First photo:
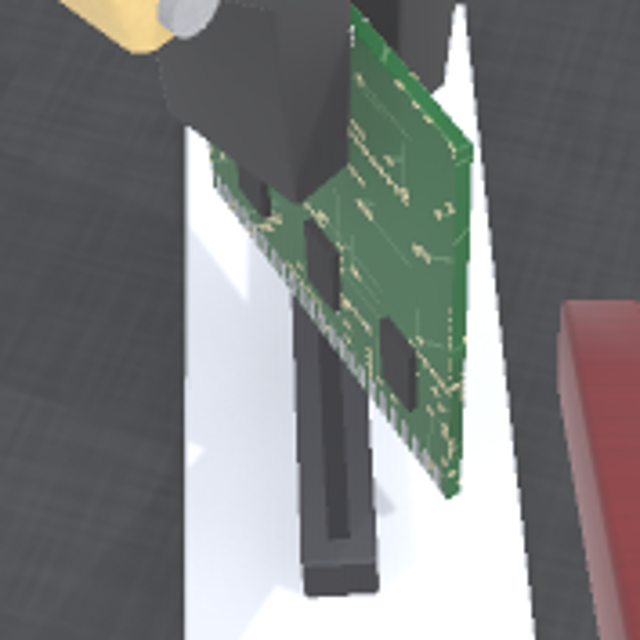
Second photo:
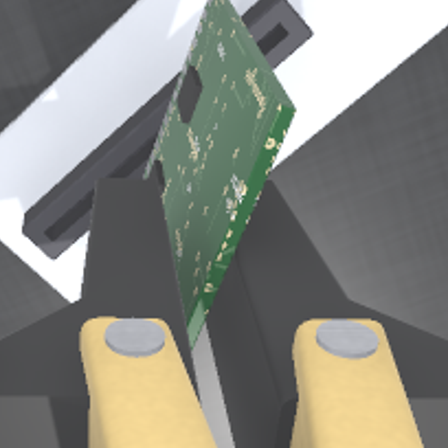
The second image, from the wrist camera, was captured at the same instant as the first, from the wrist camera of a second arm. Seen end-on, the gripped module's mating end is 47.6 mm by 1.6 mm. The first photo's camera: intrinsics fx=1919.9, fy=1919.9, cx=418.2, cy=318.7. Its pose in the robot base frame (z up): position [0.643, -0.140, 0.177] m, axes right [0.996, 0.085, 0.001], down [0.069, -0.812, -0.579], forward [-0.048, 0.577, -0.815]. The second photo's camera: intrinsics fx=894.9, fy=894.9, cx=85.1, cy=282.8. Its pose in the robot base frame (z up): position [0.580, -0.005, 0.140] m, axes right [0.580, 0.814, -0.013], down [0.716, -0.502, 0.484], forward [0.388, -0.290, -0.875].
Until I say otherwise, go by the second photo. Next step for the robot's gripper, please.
Twist the gripped module 28.8° clockwise, as seen from its tail end. Then guide it straight in.
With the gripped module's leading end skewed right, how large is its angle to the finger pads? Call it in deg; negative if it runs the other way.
1.5
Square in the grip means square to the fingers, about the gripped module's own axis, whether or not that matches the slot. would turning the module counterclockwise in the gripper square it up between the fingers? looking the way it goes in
yes
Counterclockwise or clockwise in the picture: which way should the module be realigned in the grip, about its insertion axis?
counterclockwise
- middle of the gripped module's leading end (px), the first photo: (330, 332)
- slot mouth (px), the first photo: (328, 339)
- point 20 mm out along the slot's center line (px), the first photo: (321, 222)
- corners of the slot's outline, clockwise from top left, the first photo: (310, 165), (330, 164), (350, 538), (326, 540)
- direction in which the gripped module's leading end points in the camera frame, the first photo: [0.00, 0.58, 0.82]
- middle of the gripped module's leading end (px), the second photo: (160, 142)
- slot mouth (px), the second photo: (159, 139)
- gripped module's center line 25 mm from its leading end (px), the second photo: (172, 210)
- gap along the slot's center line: 1.1 mm
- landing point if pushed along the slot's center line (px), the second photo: (160, 139)
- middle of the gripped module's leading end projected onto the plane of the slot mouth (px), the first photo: (330, 338)
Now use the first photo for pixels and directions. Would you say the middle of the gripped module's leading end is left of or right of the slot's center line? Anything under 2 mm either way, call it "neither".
neither
